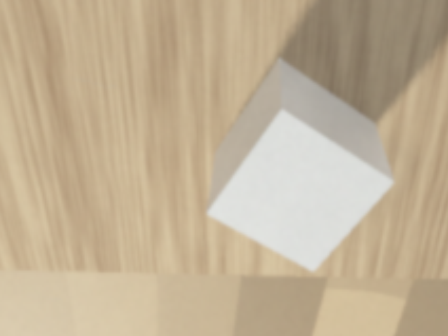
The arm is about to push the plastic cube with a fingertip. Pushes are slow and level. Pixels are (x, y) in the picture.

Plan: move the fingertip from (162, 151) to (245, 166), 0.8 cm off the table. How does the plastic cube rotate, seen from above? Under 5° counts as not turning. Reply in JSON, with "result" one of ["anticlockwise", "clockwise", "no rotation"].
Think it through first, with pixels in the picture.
In the picture, it goes mostly right.
The center of mass is at (296, 165). Projected to the push's height, it's at (295, 148).
The push's line passes below the center of mass.
Pushing right, below the center of mass, turns it counterclockwise.
Answer: {"result": "anticlockwise"}
